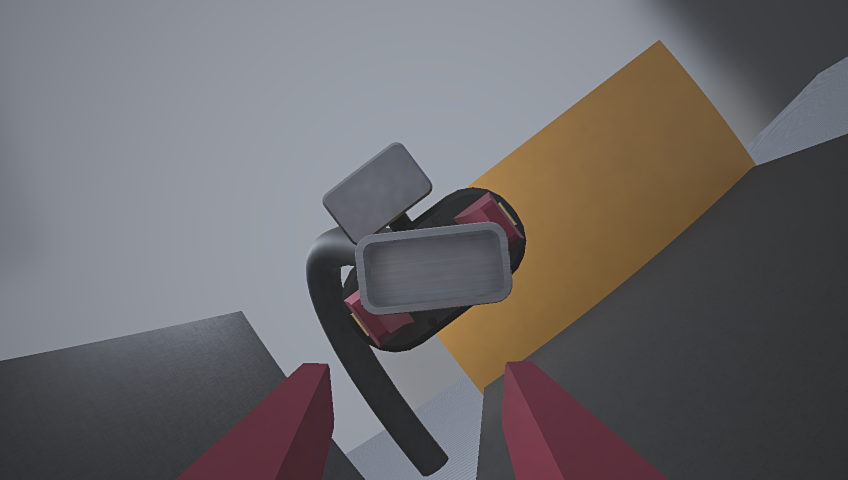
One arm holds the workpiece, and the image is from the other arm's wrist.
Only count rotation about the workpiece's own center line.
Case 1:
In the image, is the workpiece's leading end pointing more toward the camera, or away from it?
toward
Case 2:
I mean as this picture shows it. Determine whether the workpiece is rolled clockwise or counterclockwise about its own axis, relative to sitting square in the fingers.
clockwise
